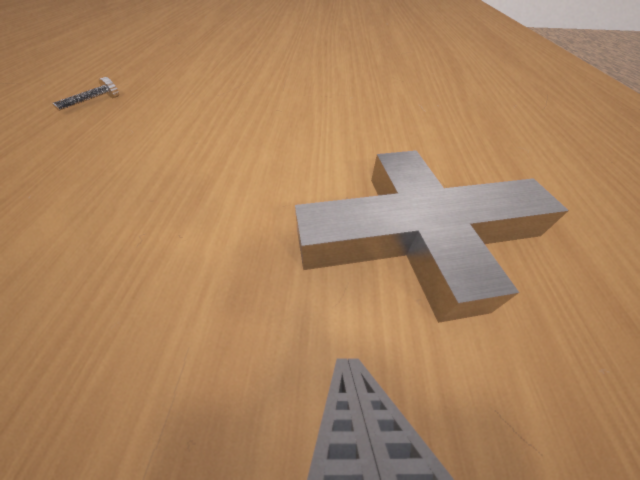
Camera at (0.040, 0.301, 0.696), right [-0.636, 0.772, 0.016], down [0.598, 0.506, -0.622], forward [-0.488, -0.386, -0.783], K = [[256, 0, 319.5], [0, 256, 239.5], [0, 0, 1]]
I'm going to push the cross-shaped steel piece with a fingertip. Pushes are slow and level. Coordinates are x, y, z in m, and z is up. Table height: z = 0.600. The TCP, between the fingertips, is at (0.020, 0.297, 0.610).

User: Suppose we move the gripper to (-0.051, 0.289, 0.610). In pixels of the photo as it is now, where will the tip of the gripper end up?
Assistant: (422, 223)

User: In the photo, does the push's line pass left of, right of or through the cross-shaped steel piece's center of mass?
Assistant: Through it

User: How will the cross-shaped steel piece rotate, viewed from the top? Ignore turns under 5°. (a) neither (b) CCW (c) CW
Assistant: a
